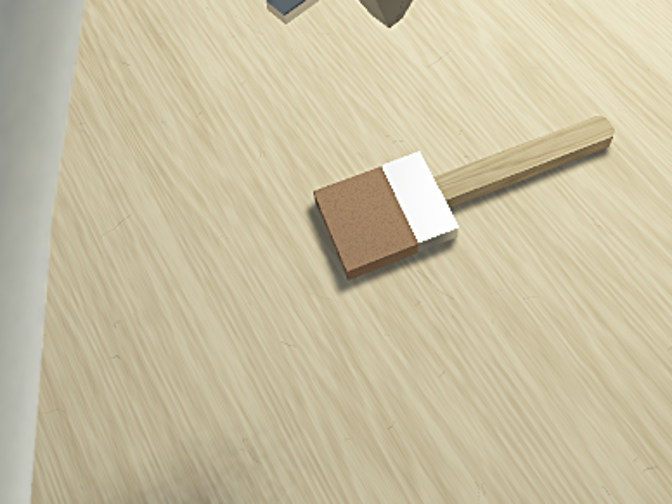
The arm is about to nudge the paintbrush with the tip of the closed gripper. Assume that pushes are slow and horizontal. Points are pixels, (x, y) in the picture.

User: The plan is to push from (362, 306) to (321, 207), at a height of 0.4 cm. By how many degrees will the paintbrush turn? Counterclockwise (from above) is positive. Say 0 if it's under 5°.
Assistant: -26
